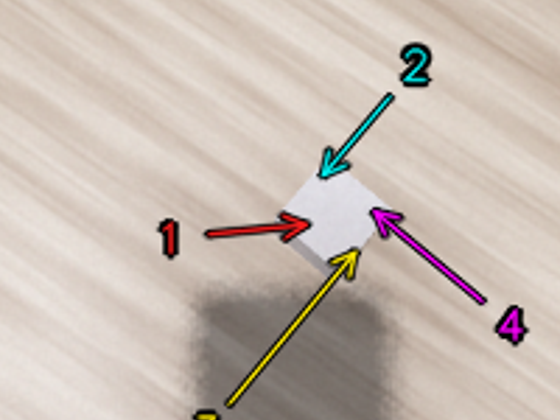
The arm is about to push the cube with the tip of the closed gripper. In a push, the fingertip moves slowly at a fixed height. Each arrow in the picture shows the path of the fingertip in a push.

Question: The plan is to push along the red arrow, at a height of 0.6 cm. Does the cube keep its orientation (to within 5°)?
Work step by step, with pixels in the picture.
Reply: The push goes from (208, 234) to (306, 224).
In the picture, it goes mostly right.
The center of mass is at (330, 220).
The push's line passes through the center of mass.
Pushing right, through the center of mass, slides it with almost no turn.
Answer: Yes.
